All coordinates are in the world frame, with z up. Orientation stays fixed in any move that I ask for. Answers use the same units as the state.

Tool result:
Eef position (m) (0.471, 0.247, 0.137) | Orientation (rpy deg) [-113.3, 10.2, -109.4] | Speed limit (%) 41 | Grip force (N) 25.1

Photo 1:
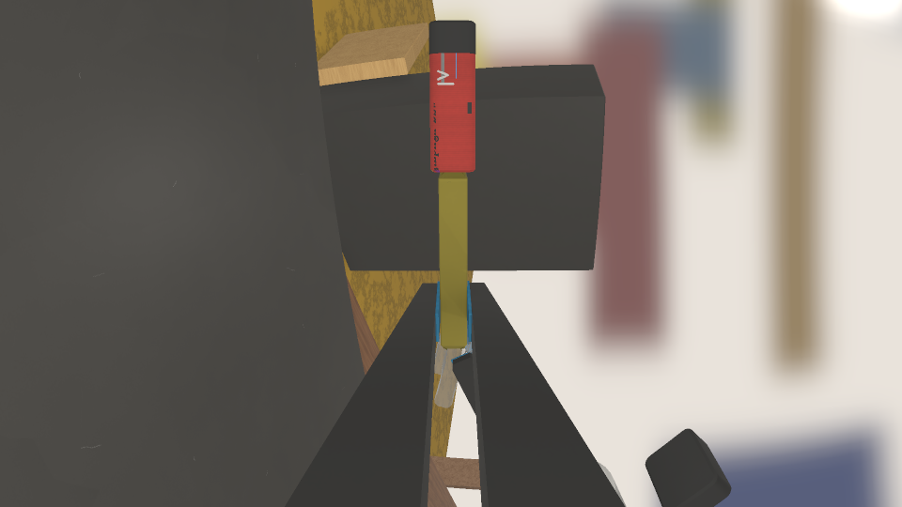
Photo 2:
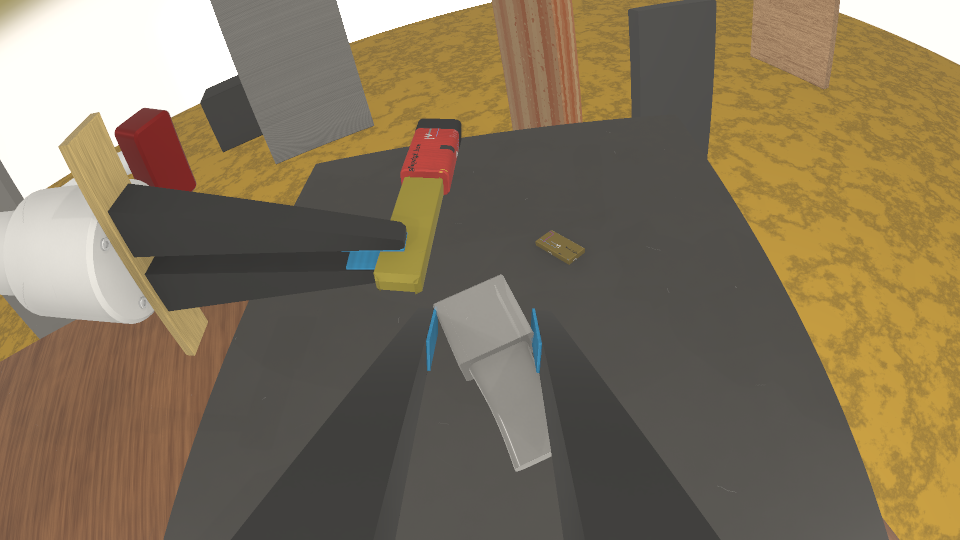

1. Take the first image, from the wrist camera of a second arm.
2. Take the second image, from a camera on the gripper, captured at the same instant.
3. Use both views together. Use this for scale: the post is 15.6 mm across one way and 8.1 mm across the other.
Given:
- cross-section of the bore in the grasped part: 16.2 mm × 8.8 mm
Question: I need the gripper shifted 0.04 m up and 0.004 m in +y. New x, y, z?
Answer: (0.471, 0.251, 0.177)
